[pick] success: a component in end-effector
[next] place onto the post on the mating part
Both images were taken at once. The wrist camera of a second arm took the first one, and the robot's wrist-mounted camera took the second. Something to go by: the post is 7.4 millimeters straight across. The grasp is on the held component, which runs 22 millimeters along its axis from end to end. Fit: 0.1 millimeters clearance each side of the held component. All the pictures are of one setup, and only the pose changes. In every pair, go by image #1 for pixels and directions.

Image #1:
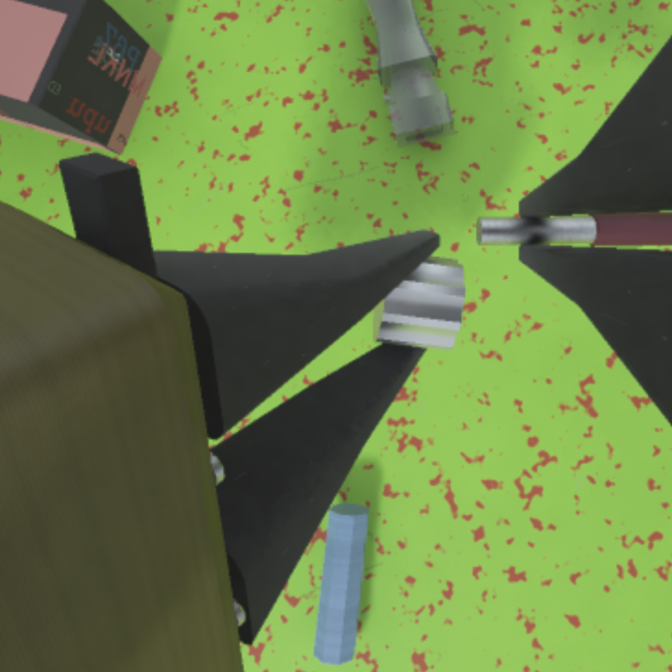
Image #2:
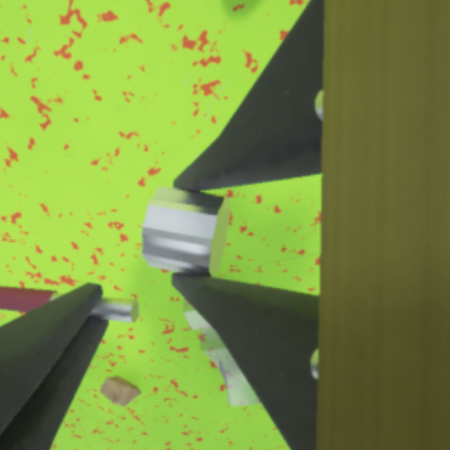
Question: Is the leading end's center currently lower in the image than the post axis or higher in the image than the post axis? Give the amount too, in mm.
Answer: 20.1 mm lower

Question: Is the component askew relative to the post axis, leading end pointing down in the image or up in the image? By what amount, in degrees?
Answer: 9° down
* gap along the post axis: 3.6 mm

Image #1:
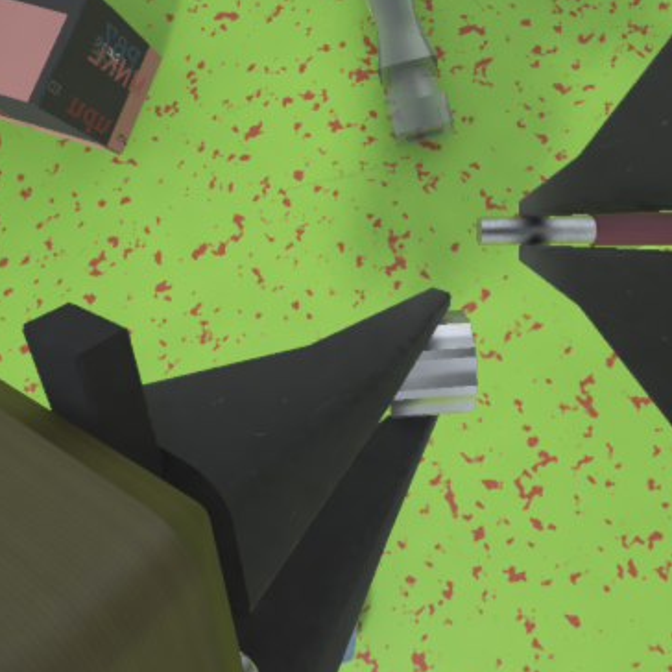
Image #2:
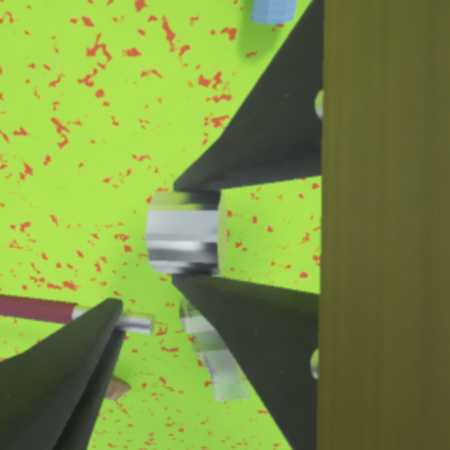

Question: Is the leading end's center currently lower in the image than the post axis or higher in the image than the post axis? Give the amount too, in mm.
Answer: 33.5 mm lower

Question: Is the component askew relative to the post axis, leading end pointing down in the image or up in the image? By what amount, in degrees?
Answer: 2° up
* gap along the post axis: 2.3 mm

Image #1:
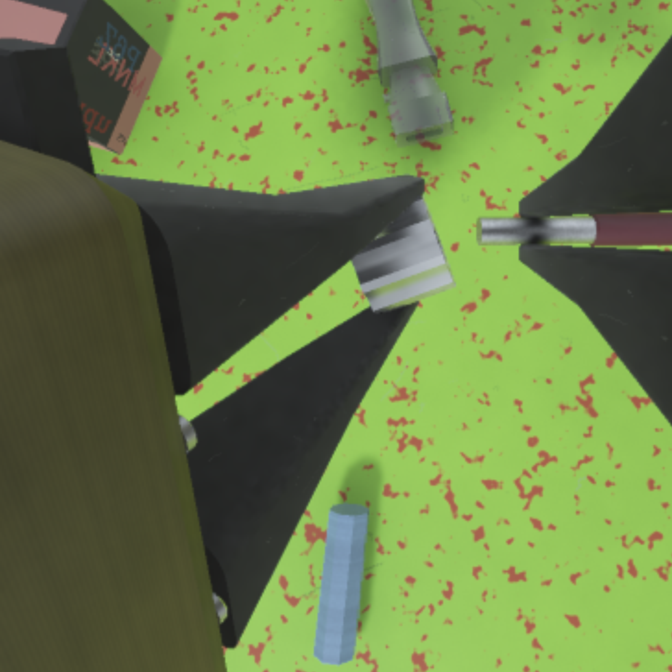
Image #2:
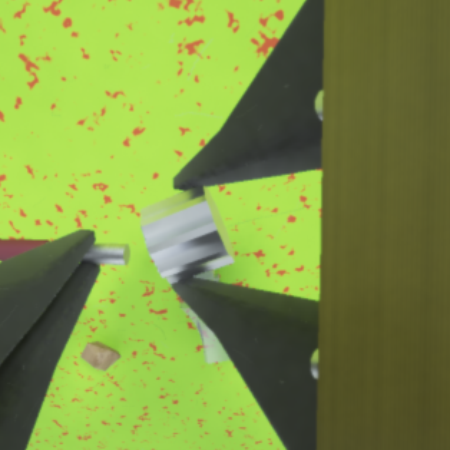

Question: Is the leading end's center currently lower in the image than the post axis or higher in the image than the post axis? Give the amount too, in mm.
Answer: 1.9 mm lower

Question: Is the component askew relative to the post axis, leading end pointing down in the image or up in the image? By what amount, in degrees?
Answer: 19° up
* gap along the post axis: 9.9 mm
